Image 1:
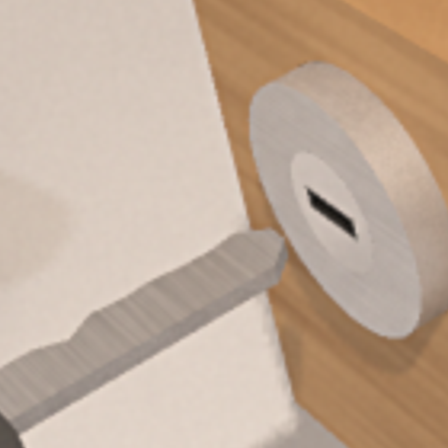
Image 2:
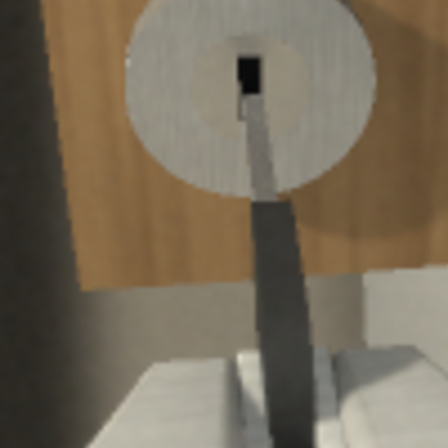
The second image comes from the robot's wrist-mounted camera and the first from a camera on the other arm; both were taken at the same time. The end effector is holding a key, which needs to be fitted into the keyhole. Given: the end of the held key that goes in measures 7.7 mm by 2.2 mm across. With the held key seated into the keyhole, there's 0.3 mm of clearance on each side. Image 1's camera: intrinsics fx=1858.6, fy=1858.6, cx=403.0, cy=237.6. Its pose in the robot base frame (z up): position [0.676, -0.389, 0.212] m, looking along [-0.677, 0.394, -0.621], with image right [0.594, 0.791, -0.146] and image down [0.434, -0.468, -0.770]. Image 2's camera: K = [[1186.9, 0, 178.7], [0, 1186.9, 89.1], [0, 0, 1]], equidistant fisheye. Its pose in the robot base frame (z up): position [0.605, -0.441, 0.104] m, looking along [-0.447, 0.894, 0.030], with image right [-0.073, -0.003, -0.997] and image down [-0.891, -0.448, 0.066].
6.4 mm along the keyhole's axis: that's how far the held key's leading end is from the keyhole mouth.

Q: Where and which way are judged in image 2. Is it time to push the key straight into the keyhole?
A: Yes. It's lined up and straight, so push it straight in.
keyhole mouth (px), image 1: [331, 213]
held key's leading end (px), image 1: [279, 242]
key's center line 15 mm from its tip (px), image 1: [151, 316]
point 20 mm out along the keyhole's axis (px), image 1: [164, 310]
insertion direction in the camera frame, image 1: [0.79, -0.47, 0.40]
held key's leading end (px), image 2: [252, 114]
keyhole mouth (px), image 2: [250, 88]
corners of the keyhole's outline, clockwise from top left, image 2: [237, 56], [261, 54], [264, 119], [240, 121]
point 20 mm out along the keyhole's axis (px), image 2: [262, 177]
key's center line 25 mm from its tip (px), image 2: [267, 241]
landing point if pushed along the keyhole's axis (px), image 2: [249, 88]
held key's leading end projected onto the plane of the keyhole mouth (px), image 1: [331, 212]
